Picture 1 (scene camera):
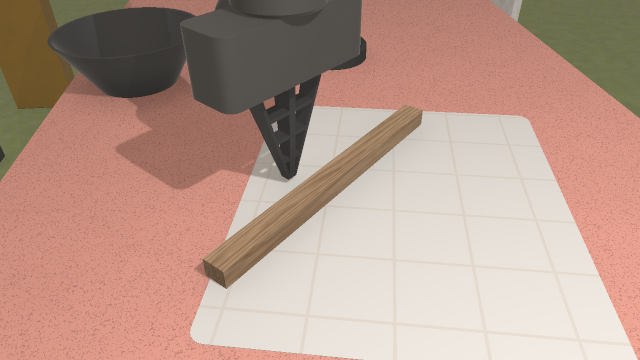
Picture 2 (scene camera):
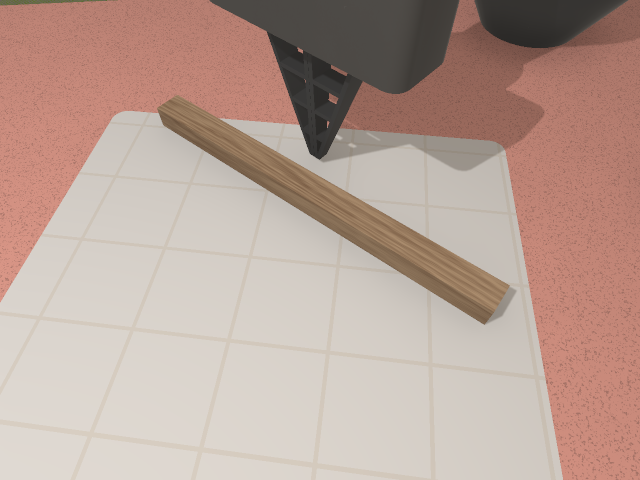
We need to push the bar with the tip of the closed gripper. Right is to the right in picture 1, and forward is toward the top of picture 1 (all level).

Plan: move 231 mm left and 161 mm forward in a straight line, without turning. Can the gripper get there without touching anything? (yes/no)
no
